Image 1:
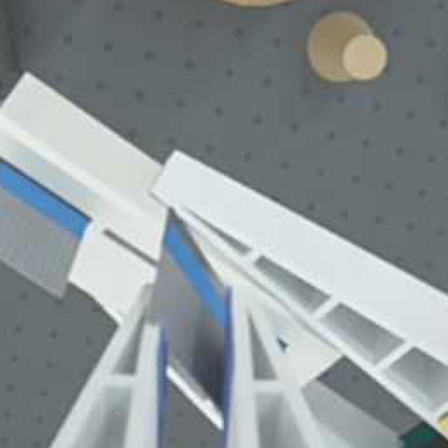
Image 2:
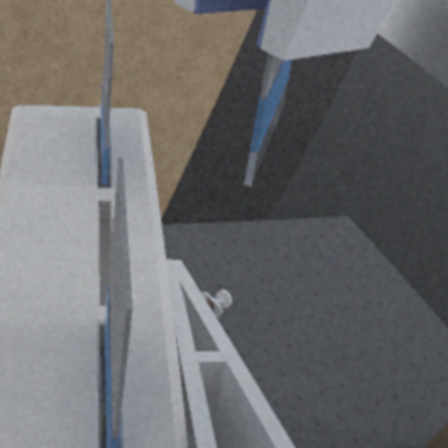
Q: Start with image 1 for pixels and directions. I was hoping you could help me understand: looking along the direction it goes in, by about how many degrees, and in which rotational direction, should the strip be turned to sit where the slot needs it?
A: 23° counterclockwise
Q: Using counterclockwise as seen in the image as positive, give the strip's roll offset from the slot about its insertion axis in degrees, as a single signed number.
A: -23
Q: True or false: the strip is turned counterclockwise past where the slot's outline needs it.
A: False
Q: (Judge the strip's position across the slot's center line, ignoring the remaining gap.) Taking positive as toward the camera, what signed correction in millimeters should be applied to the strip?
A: -15 mm
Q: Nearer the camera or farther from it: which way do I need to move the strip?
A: Farther from it.
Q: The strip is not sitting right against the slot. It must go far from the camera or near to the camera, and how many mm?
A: Far from the camera, by 15 mm.
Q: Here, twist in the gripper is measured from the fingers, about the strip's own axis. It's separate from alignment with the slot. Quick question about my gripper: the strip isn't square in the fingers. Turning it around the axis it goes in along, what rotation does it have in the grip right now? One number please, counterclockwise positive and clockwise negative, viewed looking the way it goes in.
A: 31°
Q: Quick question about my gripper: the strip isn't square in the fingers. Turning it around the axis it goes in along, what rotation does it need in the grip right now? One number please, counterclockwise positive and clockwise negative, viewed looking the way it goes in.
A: -31°
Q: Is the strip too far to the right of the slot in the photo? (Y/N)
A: Y
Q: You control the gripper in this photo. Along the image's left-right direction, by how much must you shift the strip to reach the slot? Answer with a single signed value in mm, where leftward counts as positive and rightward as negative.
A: +9 mm
